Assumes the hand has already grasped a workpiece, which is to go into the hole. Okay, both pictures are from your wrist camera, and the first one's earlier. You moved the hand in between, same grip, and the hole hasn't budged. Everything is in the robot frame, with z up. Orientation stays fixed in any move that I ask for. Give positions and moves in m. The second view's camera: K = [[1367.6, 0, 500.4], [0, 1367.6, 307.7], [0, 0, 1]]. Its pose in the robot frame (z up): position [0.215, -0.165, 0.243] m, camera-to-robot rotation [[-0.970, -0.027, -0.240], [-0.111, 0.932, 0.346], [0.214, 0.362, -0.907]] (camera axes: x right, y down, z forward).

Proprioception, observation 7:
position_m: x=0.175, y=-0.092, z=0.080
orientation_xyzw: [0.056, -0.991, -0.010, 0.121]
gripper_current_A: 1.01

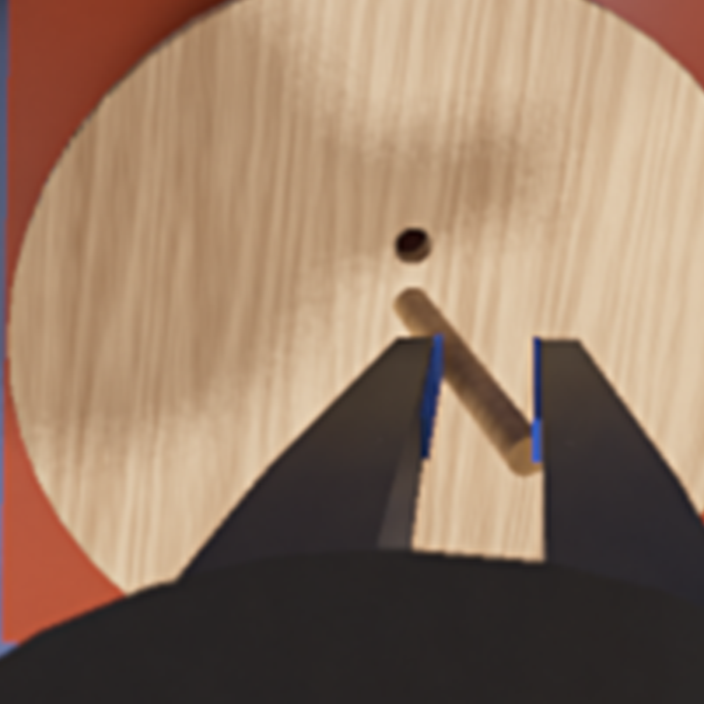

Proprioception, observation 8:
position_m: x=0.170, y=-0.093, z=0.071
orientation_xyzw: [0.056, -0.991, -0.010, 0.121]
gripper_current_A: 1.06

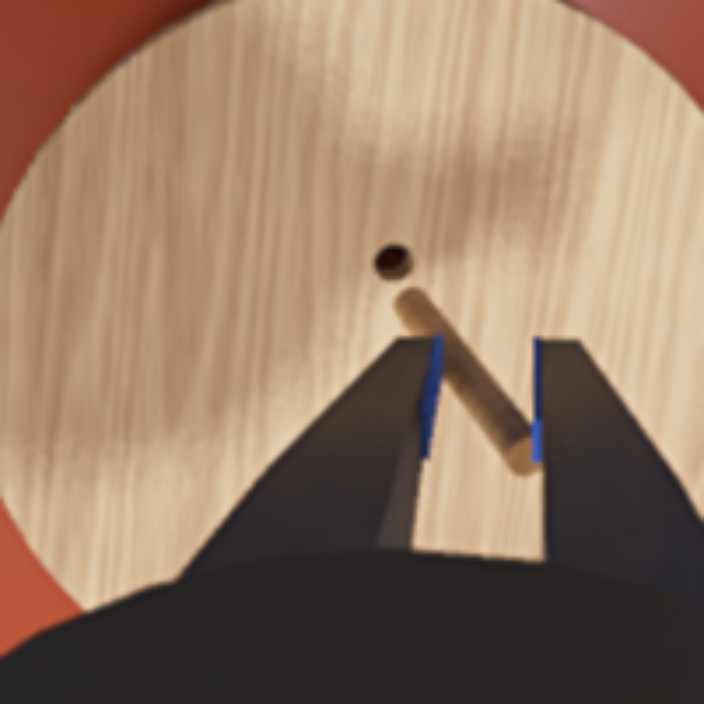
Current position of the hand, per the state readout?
x=0.170, y=-0.093, z=0.071
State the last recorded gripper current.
1.06 A
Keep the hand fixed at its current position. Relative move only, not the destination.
x=0.000, y=0.000, z=0.000
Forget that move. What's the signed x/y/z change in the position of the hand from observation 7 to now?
x=-0.005, y=-0.001, z=-0.009
